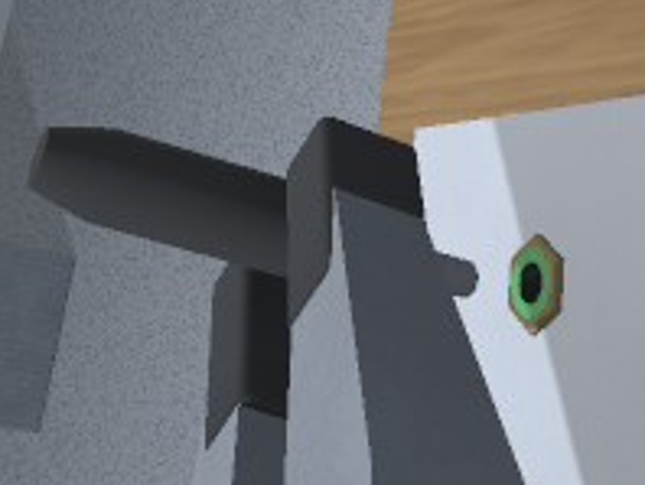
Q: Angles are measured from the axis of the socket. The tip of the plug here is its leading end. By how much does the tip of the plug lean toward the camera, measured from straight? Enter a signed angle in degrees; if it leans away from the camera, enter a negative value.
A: 6°

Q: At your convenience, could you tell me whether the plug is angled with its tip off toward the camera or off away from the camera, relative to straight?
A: Toward

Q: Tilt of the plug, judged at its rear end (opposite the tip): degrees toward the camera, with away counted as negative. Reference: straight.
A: -6°

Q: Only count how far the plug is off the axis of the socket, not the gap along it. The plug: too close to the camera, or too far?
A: Too close

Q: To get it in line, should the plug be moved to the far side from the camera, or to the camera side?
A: To the far side from the camera, 1.0 mm.

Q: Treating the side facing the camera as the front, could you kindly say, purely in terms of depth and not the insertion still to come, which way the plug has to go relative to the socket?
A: Toward the back

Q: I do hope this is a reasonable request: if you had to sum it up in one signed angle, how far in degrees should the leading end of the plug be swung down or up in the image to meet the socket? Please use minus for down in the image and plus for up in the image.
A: +4°

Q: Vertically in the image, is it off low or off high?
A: Low
